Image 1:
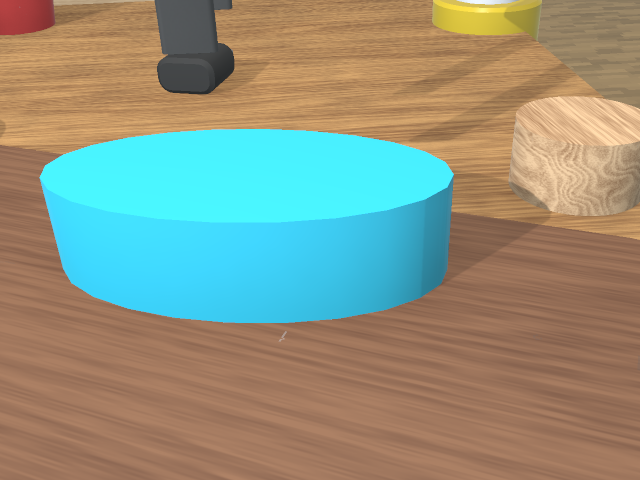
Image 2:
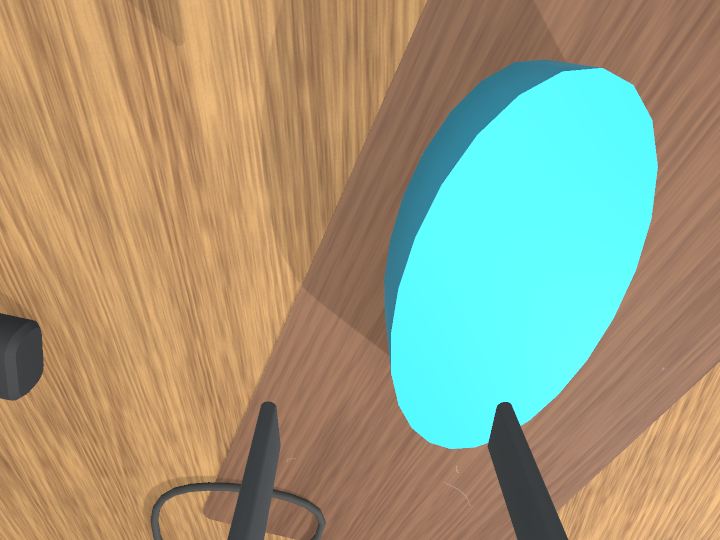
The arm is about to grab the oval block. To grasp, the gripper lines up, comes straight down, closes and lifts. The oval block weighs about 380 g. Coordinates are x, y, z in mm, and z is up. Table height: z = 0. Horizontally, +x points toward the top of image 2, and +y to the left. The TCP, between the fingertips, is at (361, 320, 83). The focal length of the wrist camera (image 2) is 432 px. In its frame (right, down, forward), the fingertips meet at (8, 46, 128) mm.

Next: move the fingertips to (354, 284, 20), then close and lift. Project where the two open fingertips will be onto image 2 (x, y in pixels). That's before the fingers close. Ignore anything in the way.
(385, 319) and (530, 319)

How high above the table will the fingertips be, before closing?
20 mm

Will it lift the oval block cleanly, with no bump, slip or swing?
No

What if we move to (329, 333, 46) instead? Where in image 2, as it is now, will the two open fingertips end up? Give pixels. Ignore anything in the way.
(267, 408) and (423, 408)
